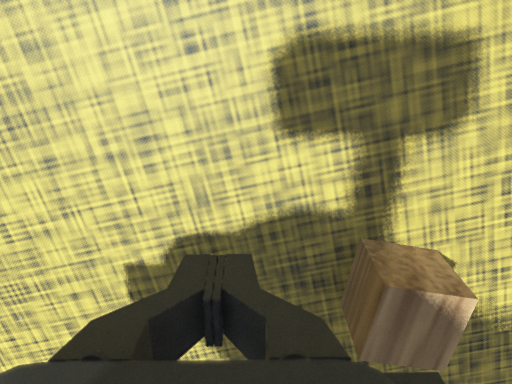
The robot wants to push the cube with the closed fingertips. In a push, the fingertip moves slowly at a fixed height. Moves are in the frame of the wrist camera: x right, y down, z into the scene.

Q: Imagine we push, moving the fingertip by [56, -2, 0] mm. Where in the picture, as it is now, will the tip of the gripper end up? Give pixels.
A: [407, 268]

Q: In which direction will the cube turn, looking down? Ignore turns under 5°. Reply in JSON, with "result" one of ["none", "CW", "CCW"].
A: {"result": "CW"}

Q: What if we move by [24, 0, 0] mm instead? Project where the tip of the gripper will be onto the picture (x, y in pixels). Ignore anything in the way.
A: [299, 275]

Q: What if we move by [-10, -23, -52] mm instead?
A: [129, 204]
